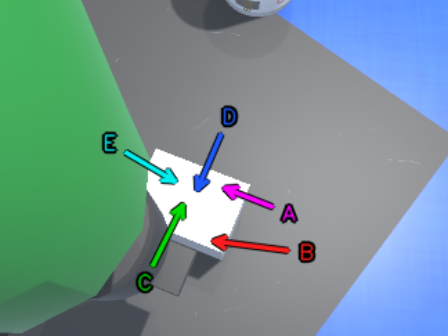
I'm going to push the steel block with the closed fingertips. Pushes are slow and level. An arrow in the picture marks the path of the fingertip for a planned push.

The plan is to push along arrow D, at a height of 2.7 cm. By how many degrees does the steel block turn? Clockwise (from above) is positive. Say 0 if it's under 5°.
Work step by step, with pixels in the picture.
The push goes from (220, 134) to (197, 189).
In the picture, it goes mostly down.
The center of mass is at (190, 207).
The push's line passes through the center of mass.
Pushing down, through the center of mass, slides it with almost no turn.
Answer: 0
